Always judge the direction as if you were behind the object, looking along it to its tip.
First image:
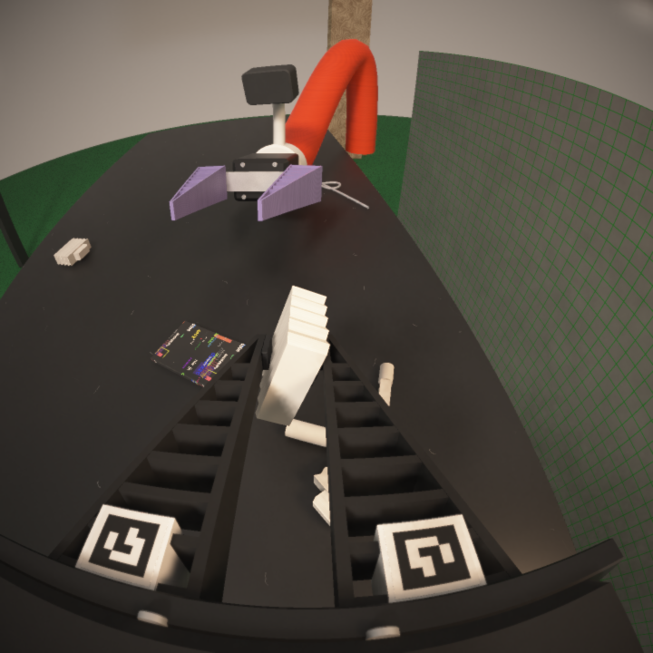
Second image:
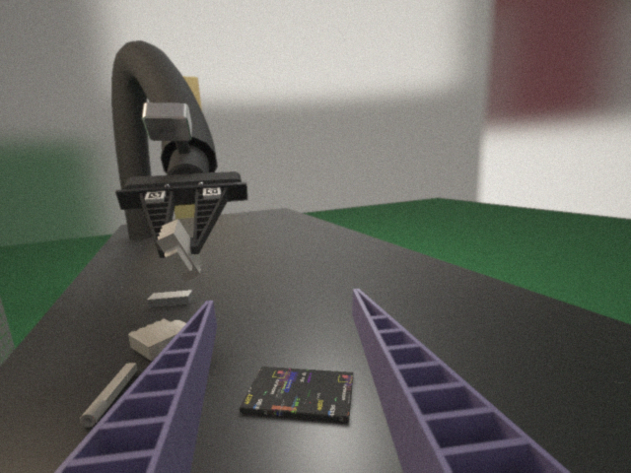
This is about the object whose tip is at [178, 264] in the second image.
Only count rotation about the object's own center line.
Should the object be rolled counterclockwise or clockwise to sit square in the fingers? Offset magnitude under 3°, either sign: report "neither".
counterclockwise
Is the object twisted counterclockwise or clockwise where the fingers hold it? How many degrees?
clockwise, 21°
